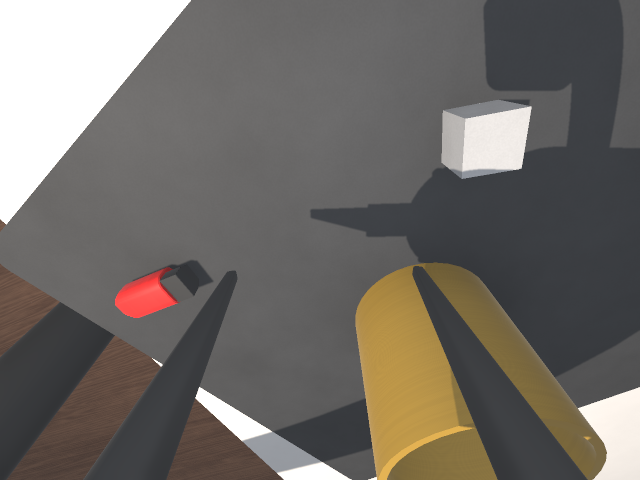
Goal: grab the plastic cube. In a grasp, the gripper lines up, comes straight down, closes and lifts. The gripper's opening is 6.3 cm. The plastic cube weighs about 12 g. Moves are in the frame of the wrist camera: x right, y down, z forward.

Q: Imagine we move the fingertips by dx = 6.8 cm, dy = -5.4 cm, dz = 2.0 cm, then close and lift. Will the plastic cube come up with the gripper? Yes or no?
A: Yes

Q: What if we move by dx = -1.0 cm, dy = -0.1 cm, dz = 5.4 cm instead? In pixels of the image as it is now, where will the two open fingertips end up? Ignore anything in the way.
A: (246, 262) and (362, 259)

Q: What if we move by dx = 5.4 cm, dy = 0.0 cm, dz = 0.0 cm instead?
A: (386, 275) and (562, 270)

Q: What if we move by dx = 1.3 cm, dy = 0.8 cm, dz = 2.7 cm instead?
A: (282, 286) and (423, 283)

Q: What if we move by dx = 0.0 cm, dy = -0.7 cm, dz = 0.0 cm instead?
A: (236, 255) and (412, 250)
